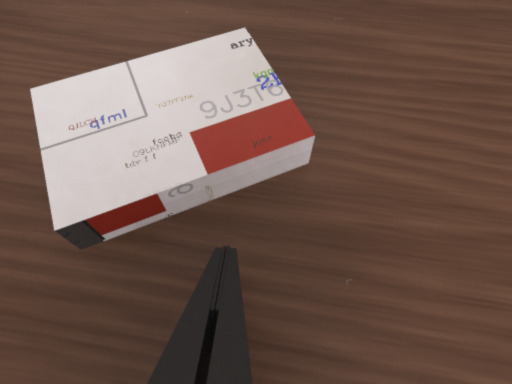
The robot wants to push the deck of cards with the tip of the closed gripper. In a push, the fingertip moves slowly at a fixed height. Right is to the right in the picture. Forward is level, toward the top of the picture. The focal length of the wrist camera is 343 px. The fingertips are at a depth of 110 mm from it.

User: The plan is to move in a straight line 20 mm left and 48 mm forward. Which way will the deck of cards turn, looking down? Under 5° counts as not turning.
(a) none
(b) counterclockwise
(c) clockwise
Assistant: a

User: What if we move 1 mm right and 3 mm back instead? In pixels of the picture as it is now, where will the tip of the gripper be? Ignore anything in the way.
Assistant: [230, 272]

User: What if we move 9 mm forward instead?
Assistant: [227, 238]
